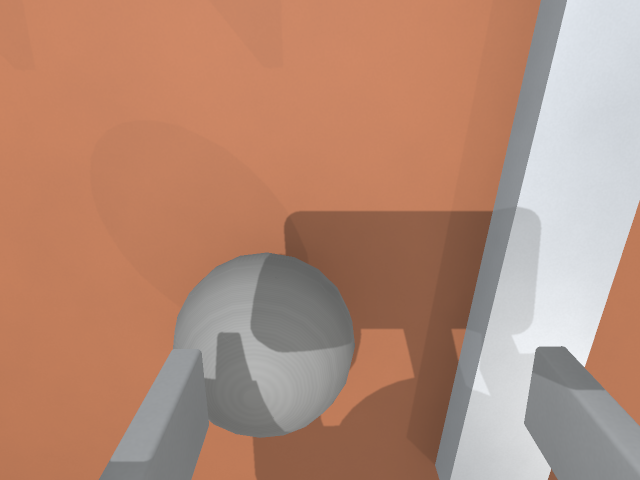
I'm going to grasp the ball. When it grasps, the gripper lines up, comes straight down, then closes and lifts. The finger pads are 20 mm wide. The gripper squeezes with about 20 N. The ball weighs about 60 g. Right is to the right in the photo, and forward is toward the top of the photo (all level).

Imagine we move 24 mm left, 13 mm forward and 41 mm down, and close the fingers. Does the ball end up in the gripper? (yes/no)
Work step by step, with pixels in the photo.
Open fingertips: [153, 260] and [388, 258]
Their height above the table: 35 mm
Way in: clear.
The fingers overlap it by 13 mm from their tips.
They only catch its edge, so the first finger pushes it aside.
Answer: no

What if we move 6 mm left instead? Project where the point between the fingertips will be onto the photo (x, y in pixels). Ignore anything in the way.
[338, 384]

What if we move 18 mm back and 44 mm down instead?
[351, 347]
